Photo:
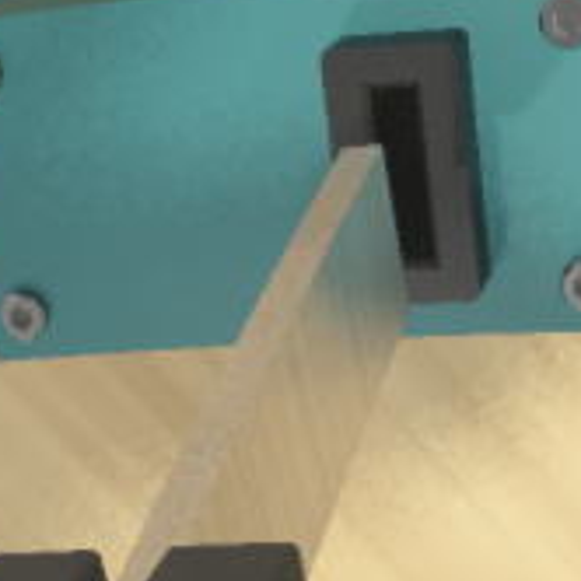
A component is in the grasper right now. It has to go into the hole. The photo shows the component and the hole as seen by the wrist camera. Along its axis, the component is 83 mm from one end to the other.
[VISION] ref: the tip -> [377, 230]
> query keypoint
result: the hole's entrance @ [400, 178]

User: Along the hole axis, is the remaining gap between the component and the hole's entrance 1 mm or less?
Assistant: No
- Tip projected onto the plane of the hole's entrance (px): [417, 179]
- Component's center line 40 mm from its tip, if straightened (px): [229, 431]
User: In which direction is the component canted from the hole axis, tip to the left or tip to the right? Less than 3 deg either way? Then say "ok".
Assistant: ok
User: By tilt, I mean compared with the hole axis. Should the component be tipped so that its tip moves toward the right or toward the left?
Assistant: Its tip should move toward the right.
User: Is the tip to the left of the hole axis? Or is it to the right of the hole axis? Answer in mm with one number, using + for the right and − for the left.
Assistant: 2
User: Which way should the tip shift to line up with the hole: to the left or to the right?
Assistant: Left
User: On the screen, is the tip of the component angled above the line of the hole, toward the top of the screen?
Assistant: Yes
